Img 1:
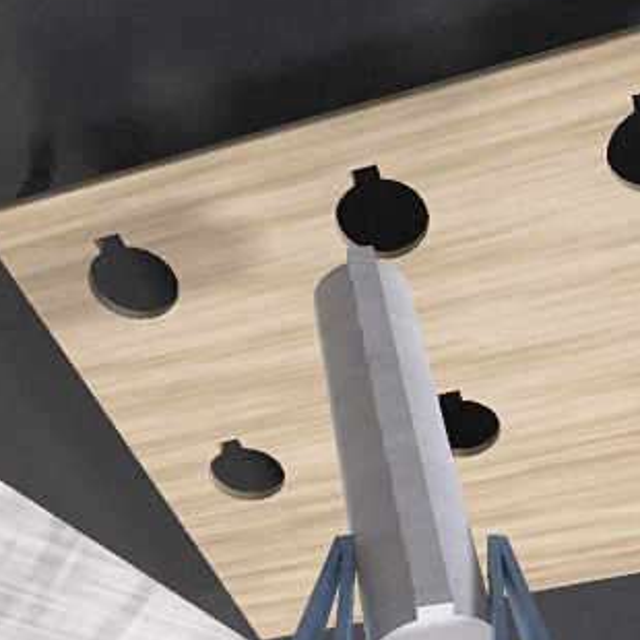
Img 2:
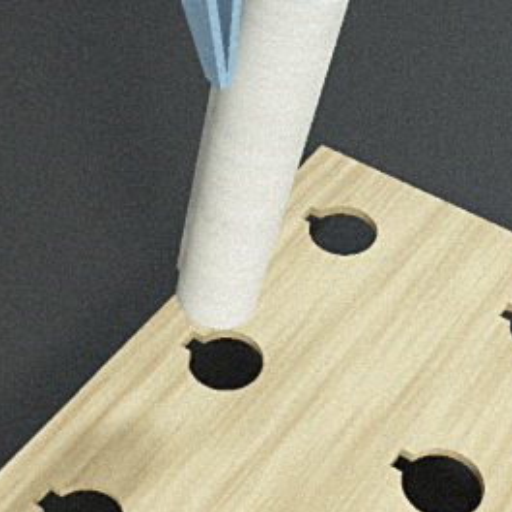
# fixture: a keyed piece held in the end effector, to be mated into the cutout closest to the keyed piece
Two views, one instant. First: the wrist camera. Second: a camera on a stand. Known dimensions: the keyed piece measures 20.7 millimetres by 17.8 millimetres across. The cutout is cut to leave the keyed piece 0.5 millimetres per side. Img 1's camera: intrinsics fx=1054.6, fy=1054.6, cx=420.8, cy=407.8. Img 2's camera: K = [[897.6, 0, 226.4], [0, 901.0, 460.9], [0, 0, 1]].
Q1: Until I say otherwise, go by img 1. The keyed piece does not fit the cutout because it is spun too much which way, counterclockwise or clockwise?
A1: clockwise

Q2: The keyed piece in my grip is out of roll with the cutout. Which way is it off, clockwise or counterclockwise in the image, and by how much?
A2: Clockwise, by 17°.

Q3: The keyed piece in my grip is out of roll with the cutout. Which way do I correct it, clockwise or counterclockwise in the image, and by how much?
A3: Counterclockwise, by 17°.

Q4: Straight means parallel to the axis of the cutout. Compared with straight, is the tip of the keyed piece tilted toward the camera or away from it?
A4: The tip is tilted 4° toward the camera.

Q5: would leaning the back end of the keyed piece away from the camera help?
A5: no

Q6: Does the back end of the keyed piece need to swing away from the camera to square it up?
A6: No

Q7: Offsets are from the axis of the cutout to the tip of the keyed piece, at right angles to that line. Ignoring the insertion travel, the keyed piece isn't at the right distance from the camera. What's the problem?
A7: It's too far from the camera.

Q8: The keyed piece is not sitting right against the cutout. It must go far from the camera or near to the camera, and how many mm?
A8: Near to the camera, by 1 mm.

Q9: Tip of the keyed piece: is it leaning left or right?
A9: Left.

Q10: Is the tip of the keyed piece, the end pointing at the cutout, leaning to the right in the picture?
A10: No

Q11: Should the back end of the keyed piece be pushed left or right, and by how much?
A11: Left, 10°

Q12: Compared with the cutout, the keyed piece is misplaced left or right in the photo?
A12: Left

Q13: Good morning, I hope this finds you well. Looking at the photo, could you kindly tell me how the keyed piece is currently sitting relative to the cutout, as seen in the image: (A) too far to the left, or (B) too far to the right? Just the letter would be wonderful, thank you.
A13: A
